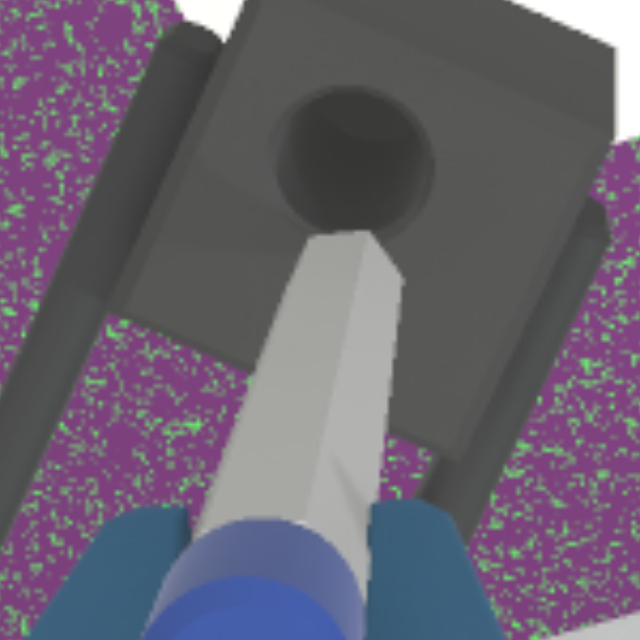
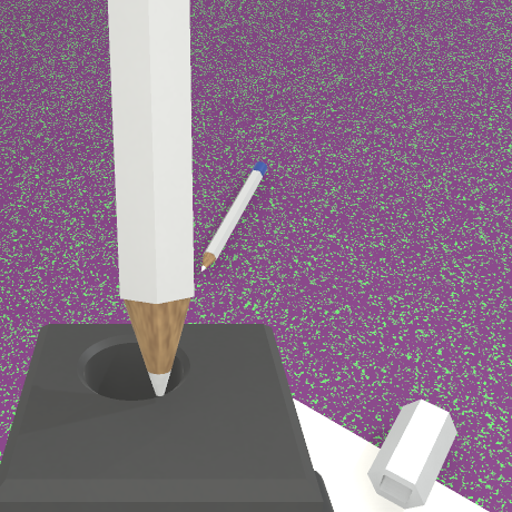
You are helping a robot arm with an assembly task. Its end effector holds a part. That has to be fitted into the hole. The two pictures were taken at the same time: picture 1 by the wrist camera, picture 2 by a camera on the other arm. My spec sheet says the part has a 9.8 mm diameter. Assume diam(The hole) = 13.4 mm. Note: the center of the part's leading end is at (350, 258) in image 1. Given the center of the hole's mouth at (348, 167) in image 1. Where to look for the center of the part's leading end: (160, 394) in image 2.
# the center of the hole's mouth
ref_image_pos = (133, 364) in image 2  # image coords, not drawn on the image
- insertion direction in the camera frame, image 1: [0.01, -0.18, 0.98]
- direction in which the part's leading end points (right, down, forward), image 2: [0.03, 0.97, 0.23]
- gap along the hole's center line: 0.8 mm
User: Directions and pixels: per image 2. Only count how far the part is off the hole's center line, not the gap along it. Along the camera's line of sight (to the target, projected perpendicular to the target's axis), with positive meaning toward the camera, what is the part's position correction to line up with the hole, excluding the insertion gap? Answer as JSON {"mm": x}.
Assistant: {"mm": -7.5}
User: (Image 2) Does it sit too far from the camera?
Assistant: No.
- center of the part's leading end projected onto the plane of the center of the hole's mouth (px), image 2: (160, 399)
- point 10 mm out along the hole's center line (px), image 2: (132, 299)
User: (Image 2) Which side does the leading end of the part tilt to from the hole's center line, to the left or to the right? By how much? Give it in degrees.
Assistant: right, 1 deg
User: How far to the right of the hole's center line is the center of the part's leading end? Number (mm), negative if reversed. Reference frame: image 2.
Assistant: 3.3
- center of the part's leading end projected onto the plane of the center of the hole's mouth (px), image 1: (351, 255)
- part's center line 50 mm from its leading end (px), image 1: (321, 374)
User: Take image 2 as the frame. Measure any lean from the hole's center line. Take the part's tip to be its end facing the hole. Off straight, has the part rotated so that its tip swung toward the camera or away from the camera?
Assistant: Toward the camera
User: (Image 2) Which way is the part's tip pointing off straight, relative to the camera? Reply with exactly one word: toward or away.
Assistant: toward
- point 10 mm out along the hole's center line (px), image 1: (336, 205)
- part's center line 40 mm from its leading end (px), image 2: (150, 55)
